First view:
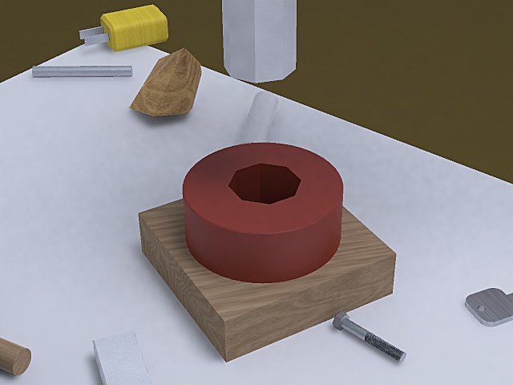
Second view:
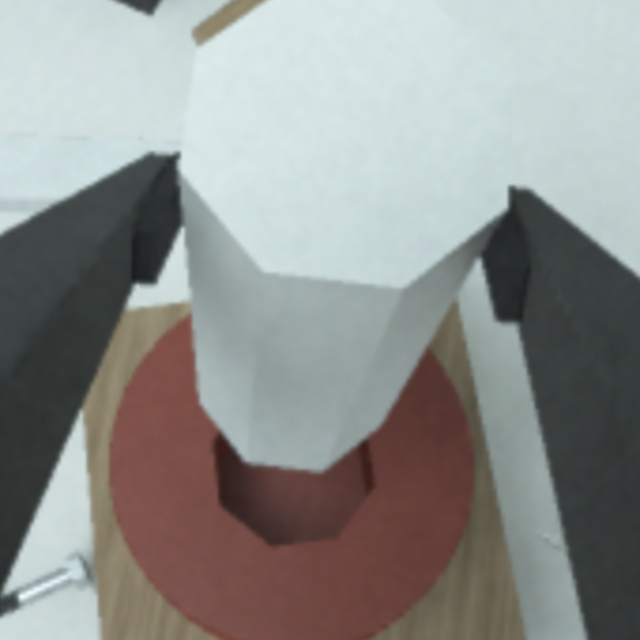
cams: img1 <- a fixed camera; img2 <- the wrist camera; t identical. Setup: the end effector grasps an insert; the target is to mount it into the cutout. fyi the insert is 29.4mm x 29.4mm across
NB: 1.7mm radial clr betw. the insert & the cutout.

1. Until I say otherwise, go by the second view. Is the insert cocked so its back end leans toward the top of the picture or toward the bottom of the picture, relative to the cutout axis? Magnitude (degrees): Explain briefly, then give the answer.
Tip at (293, 376)
50 mm back along its center line: (314, 280)
If it were straight, that would be at (296, 273)
The difference has a component of 6.4 px toward the bottom of the picture
At about 7.61 px/mm, that's 6.4 / 7.61 = 0.8 mm
Its back end leans asin(0.8 / 50) = 1° that way, so its tip points toward the top of the picture
Answer: 1° down
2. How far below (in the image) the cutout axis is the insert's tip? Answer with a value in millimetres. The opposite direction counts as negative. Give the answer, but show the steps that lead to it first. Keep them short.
Tip at (293, 376), cutout at (292, 463)
Gap along the axis ≈ 62.3 mm
Pushed straight in, it lands at (291, 452)
Its miss has a component of 10.4 px toward the top of the picture
Scale that way ≈ 4.77 px/mm
Offset = 10.4 / 4.77 = 2.2 mm
Answer: -2.2
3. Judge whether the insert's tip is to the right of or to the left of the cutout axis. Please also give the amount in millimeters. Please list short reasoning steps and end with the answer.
Tip at (293, 376), cutout at (292, 463)
Gap along the axis ≈ 62.3 mm
Pushed straight in, it lands at (291, 452)
Its miss has a component of 1.1 px to the left
Scale that way ≈ 4.76 px/mm
Offset = 1.1 / 4.76 = 0.2 mm
Answer: 0.2 mm left
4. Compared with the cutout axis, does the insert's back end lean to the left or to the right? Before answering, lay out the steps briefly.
Tip at (293, 376)
50 mm back along its center line: (314, 280)
If it were straight, that would be at (296, 273)
The difference has a component of 17.9 px to the right
At about 8.03 px/mm, that's 17.9 / 8.03 = 2.2 mm
Its back end leans asin(2.2 / 50) = 3° that way, so its tip points to the left
Answer: Right
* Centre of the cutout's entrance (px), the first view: (264, 183)
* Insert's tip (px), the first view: (259, 67)
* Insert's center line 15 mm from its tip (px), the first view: (259, 35)
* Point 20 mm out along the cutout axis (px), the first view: (264, 147)
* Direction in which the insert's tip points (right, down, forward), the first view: [0.01, 0.85, 0.53]
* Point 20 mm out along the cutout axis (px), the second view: (293, 443)
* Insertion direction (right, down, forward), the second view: [0.06, 0.37, 0.93]
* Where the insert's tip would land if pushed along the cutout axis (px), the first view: (260, 184)
